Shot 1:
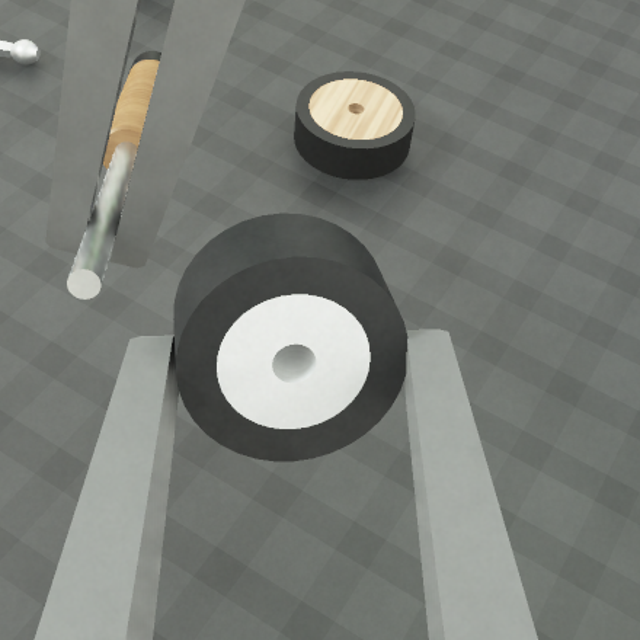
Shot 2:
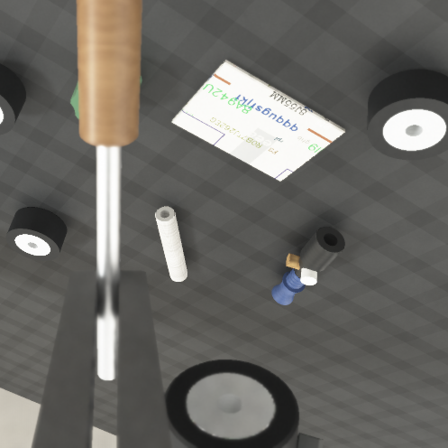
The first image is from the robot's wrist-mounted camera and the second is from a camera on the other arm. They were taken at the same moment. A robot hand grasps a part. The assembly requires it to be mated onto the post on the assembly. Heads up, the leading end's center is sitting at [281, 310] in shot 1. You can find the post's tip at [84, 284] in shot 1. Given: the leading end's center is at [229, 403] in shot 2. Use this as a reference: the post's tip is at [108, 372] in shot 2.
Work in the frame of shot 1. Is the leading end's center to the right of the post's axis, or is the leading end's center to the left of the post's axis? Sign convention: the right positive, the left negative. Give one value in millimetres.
31.3
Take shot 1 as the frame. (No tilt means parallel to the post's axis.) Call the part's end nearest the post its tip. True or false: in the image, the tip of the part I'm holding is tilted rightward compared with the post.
False
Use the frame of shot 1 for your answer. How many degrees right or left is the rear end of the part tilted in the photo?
5° right.
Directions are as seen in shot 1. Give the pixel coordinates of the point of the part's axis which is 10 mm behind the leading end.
[288, 340]
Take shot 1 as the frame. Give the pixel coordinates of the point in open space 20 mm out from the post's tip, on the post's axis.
[63, 346]
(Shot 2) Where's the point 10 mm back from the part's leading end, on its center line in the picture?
[229, 431]
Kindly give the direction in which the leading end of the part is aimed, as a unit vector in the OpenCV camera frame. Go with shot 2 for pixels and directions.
[-0.06, -0.88, -0.47]
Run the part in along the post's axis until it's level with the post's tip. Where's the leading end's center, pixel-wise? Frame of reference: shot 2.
[231, 391]
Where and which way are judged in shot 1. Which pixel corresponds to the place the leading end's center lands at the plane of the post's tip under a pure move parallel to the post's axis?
[280, 298]
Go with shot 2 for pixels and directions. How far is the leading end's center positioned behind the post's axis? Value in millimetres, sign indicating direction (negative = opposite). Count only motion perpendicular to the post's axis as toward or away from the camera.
-2.5
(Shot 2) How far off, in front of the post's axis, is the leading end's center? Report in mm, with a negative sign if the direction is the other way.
2.5
